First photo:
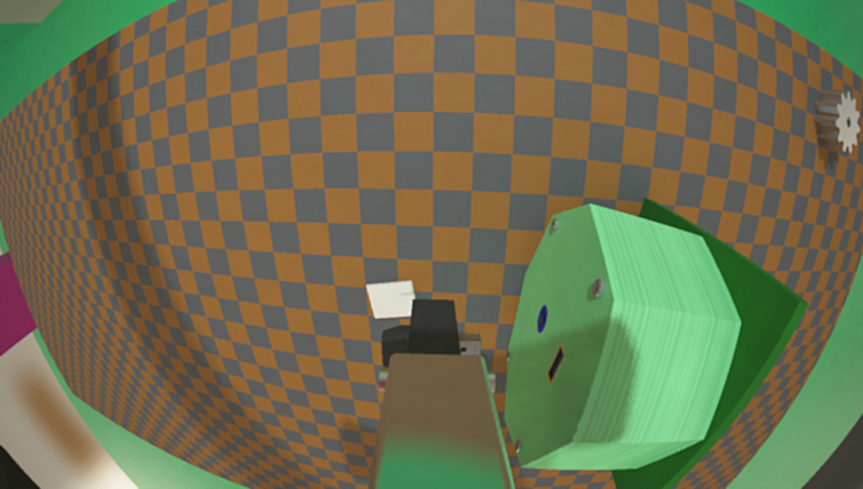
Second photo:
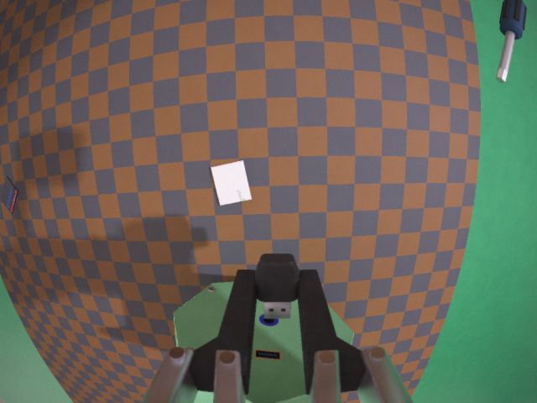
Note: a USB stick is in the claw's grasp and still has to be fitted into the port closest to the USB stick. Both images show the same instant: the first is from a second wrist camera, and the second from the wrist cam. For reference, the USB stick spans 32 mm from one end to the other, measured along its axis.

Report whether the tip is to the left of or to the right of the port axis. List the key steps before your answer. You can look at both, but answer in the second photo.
Tip at (277, 315), port at (267, 354)
Gap along the axis ≈ 28.0 mm
Pushed straight in, it lands at (269, 355)
Its miss has a component of 1.6 px to the right
Scale that way ≈ 1.95 px/mm
Offset = 1.6 / 1.95 = 0.8 mm
Answer: right
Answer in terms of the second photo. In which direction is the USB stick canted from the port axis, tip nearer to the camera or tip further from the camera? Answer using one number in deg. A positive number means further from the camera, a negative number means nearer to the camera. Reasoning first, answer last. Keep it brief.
If it were straight, the USB stick would be seen about 51° from end-on
It's seen about 45° from end-on
Its tail end leans 51 - 45 = 6° nearer to the camera, so its tip points further from the camera
Answer: 6
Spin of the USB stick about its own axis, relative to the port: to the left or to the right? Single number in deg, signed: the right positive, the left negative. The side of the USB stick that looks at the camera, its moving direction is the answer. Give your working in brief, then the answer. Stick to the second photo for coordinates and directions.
Across its tip, its midline runs from (264, 315) to (290, 315)
Matched to the port, that would run from (264, 315) to (290, 315)
So it's rolled about 0°
Answer: 0
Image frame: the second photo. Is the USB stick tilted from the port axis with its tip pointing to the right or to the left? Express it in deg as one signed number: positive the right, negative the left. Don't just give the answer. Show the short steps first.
Tip at (277, 315)
30 mm back along its center line: (277, 261)
If it were straight, that would be at (287, 258)
The difference has a component of 9.7 px to the left
At about 2.5 px/mm, that's 9.7 / 2.5 = 3.9 mm
Its tail end leans asin(3.9 / 30) = 7° that way, so its tip points to the right
Answer: 7
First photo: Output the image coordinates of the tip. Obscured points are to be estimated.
(479, 351)
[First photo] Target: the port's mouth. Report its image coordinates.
(555, 364)
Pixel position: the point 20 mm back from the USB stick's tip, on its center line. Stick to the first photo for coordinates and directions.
(418, 350)
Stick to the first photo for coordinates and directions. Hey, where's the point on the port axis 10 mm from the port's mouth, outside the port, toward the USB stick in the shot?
(529, 360)
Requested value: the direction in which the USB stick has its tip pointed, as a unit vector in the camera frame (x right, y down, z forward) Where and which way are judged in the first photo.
[1.00, 0.03, 0.01]
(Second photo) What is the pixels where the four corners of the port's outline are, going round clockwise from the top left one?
(256, 350), (279, 352), (280, 359), (255, 356)
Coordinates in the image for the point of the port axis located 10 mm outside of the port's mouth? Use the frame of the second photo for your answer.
(270, 341)
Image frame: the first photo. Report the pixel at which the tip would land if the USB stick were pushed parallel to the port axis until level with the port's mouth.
(556, 363)
